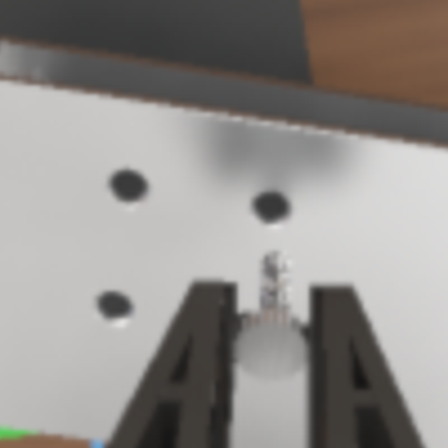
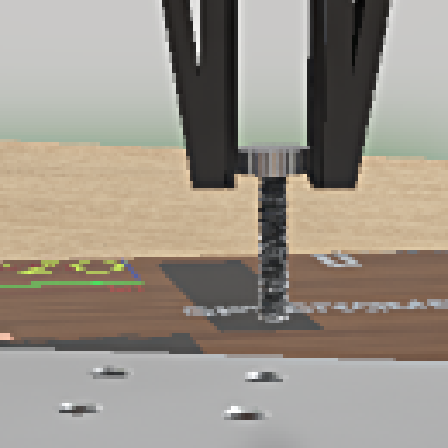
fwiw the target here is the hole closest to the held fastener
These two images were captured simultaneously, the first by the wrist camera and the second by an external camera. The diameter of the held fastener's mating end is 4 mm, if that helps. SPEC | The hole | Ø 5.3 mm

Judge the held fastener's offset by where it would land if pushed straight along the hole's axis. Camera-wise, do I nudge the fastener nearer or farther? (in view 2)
farther
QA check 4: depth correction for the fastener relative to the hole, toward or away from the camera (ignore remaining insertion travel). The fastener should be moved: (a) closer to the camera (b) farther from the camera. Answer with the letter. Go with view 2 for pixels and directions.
b
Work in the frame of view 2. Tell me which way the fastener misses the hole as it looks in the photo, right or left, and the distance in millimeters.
Right, 1.1 millimeters
